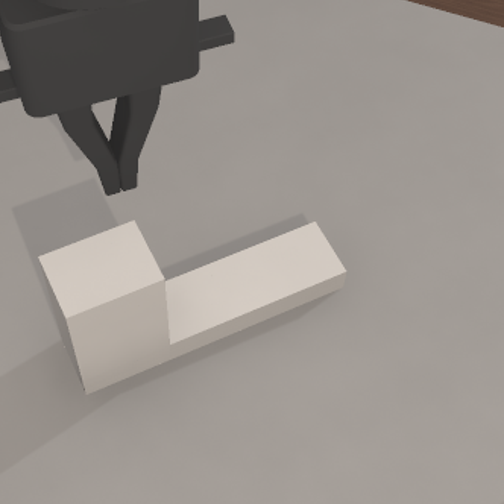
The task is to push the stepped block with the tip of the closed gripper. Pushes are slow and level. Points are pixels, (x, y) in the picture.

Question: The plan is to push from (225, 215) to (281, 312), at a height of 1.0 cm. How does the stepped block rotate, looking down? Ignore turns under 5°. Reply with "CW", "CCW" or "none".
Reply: CW

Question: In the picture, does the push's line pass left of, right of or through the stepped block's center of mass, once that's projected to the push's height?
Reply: Right of it

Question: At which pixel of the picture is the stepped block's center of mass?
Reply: (153, 304)

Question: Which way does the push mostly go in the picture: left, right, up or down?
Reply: down
